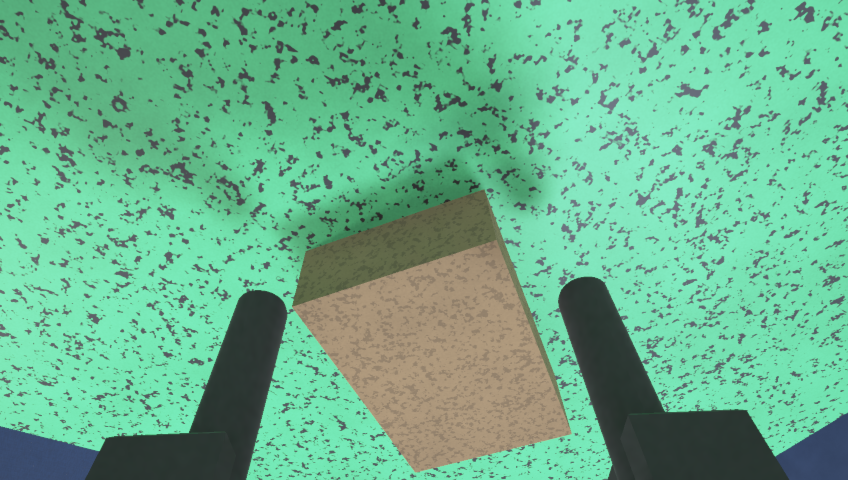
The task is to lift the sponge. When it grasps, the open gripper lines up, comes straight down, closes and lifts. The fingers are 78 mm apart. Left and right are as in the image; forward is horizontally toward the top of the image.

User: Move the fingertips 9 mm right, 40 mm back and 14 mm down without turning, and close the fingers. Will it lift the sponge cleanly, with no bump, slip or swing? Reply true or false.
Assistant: true
